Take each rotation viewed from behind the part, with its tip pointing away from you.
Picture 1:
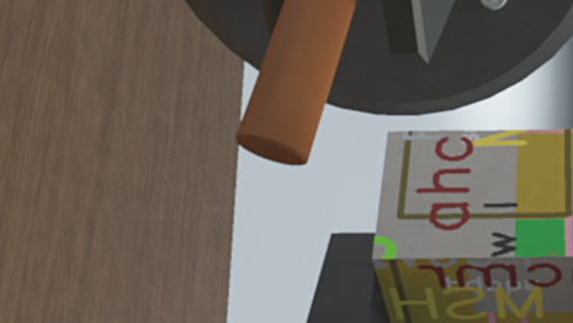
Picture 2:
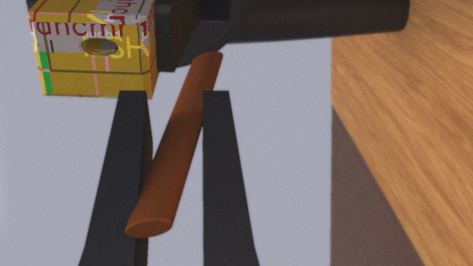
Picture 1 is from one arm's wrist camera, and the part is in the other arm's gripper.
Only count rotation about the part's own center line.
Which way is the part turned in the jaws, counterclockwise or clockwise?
counterclockwise
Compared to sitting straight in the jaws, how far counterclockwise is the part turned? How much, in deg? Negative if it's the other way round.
24
